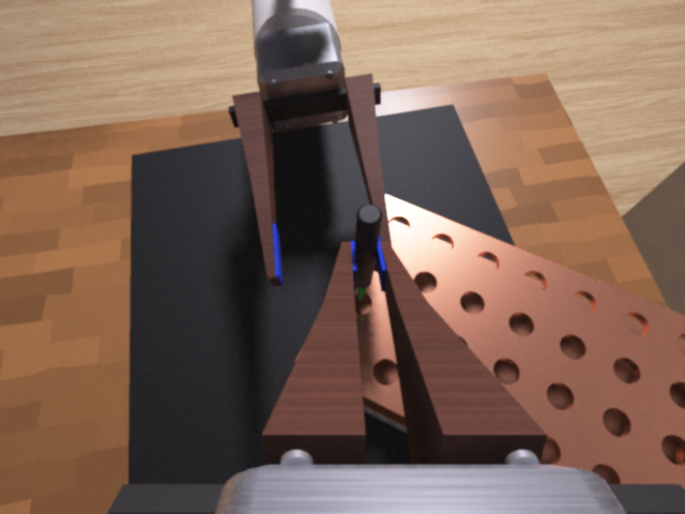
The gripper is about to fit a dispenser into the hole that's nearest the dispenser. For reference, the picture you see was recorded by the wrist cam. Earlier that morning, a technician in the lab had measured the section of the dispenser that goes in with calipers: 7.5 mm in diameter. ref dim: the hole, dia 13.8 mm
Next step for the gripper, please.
It's lined up and straight, so push it straight in.
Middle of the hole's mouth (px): (360, 303)
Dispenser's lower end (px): (360, 299)
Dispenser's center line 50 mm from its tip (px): (364, 260)
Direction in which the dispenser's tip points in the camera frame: [0.00, 0.44, 0.90]
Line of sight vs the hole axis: 20 degrees
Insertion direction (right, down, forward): [0.00, 0.44, 0.90]
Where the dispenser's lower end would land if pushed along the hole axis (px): (360, 300)
